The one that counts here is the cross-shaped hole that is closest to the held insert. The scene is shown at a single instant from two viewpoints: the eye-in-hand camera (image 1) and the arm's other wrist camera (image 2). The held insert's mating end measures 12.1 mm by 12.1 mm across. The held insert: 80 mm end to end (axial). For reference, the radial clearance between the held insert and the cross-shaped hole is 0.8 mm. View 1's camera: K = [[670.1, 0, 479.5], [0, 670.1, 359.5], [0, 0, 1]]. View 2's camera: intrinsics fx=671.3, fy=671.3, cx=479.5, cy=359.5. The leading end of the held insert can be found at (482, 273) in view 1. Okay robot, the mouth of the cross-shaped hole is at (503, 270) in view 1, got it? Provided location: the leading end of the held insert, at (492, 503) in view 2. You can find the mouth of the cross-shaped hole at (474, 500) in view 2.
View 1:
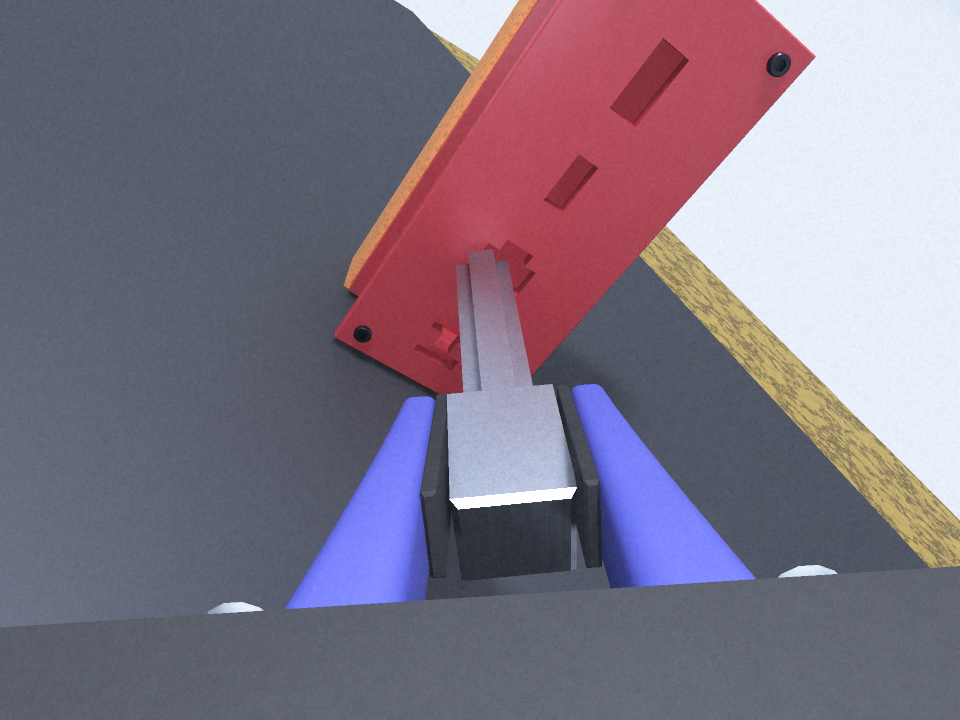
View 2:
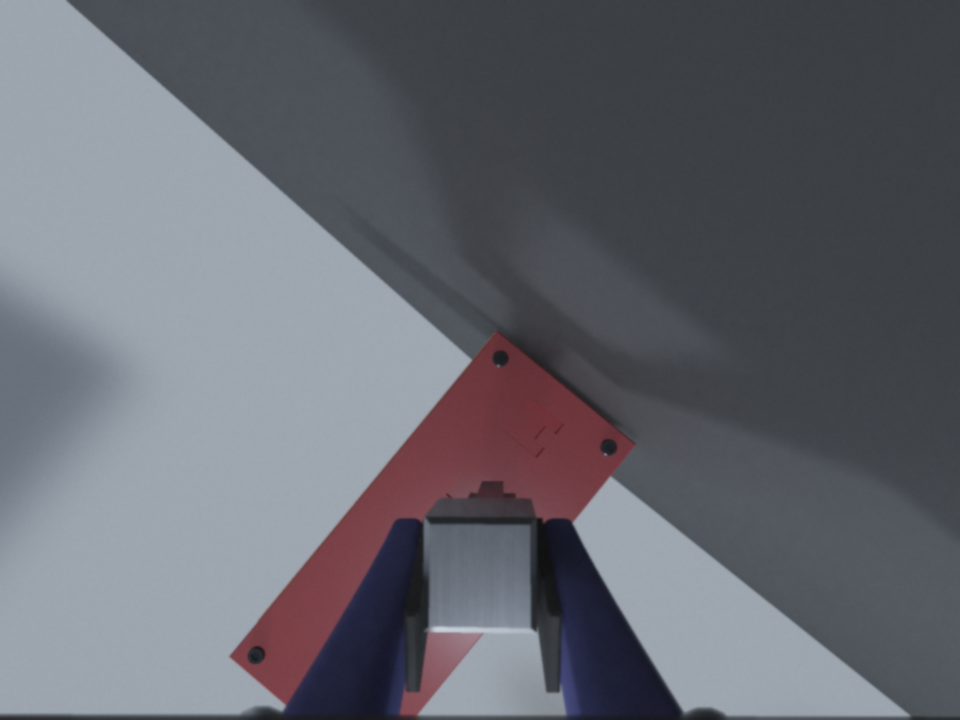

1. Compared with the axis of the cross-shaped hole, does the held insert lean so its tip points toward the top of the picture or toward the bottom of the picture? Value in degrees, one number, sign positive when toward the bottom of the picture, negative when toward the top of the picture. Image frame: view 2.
+2
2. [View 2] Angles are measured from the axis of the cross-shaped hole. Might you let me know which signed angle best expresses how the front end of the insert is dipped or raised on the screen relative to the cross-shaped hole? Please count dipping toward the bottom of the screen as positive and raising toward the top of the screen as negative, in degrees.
+2°
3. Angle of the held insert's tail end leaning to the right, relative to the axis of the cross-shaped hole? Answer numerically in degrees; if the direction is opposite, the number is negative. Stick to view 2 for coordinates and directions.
-2
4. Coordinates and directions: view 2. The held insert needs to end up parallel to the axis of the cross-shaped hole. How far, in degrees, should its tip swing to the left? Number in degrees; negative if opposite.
+2
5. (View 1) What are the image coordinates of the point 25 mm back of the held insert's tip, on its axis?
(489, 329)
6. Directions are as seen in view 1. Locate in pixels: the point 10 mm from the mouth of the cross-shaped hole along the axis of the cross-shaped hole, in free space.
(505, 289)
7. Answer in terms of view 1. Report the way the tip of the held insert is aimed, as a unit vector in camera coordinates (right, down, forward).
[-0.06, -0.57, 0.82]
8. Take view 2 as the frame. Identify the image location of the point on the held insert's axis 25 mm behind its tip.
(490, 518)
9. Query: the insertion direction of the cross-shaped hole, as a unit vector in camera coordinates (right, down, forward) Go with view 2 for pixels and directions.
[0.00, 0.05, 1.00]
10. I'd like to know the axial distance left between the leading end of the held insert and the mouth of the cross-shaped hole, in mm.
1.9
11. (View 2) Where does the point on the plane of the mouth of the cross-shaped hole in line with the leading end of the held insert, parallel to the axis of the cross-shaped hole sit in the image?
(492, 502)
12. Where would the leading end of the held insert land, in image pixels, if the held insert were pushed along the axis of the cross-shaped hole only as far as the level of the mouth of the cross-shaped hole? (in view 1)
(482, 269)
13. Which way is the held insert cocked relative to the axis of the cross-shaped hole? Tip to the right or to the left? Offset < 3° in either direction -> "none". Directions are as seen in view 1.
none
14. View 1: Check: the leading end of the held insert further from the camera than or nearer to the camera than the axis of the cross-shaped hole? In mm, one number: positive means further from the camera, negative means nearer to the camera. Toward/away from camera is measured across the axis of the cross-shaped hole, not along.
-0.5
